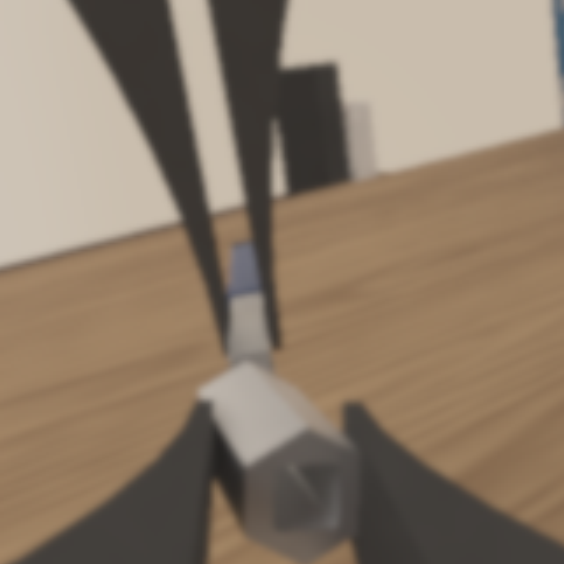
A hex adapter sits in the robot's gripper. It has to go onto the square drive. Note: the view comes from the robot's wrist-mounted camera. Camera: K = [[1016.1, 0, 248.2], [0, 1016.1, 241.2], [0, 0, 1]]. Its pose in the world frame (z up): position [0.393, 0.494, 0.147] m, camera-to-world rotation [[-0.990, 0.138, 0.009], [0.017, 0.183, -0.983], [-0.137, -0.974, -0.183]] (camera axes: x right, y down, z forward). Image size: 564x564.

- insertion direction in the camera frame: [-0.01, -0.10, 0.99]
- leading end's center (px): (245, 415)
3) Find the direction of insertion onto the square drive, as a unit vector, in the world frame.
[0.00, -1.00, -0.08]
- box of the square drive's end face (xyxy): [231, 353, 274, 396]
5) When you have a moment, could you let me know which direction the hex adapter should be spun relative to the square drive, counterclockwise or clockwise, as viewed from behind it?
Counterclockwise
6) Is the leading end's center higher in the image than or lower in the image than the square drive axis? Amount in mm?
0.9 mm lower
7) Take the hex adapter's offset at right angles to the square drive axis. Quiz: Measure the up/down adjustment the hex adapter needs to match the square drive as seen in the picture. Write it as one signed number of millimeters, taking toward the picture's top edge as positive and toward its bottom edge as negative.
+0.9 mm
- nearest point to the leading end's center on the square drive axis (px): (254, 409)
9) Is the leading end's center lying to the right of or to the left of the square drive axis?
left
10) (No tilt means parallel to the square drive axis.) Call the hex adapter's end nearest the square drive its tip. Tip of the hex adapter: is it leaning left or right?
Left.
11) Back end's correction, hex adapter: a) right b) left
b
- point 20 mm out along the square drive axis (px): (254, 411)
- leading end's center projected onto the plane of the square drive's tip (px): (244, 380)
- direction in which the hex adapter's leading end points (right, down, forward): [-0.21, -0.11, 0.97]
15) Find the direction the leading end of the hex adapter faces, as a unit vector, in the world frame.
[0.20, -0.98, -0.05]
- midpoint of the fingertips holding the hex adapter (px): (277, 448)
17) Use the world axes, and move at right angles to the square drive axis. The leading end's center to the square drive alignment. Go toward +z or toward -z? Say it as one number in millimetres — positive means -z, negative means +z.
-0.7
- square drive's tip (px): (252, 374)
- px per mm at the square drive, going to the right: 6.8
